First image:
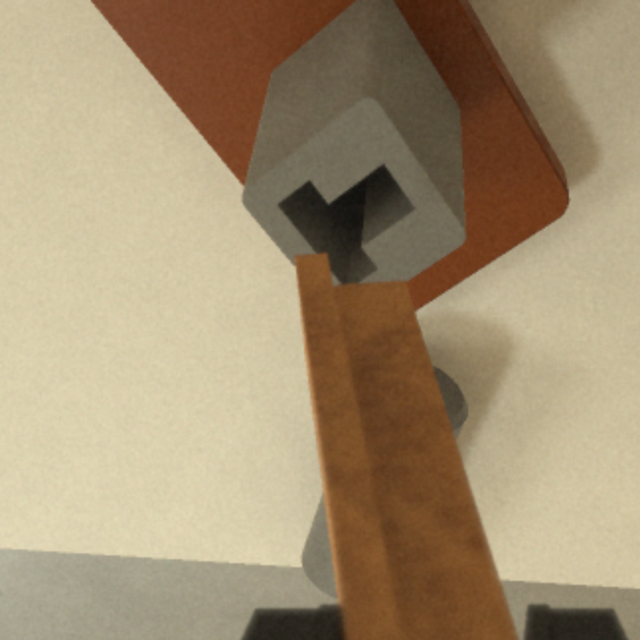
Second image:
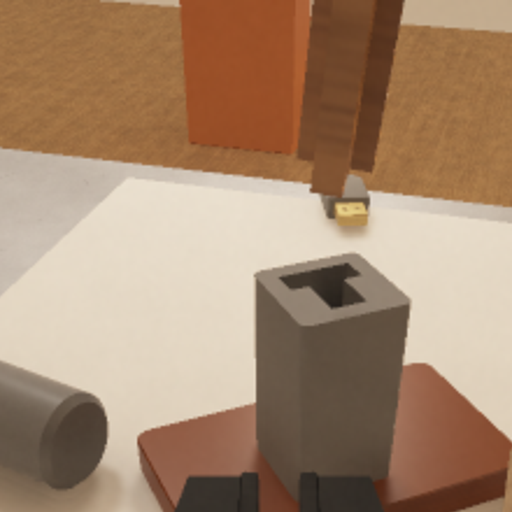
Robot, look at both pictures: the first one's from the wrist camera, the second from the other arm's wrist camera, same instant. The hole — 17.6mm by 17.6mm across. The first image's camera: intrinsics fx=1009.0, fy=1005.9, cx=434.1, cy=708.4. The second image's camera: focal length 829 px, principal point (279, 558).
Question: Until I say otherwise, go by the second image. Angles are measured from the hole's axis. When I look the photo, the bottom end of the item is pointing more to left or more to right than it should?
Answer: left
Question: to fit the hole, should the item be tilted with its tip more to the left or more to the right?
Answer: right
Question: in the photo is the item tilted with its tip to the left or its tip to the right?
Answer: left
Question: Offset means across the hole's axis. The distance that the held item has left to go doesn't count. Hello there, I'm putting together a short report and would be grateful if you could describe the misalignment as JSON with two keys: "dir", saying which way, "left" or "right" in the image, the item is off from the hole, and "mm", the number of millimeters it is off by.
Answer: {"dir": "left", "mm": 1.1}
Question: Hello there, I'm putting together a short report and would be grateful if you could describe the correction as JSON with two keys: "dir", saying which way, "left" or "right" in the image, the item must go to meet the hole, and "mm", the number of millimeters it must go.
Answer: {"dir": "right", "mm": 1.1}
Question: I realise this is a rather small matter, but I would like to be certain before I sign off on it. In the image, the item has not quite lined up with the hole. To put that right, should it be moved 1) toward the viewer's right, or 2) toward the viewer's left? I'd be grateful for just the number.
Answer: 1
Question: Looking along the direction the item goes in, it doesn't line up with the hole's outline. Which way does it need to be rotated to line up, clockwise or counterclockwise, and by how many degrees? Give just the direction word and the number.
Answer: counterclockwise 34.6
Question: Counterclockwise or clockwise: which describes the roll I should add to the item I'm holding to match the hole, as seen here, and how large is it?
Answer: Counterclockwise, 34.6°.
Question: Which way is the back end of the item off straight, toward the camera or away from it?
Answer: Toward the camera, by 9.2°.
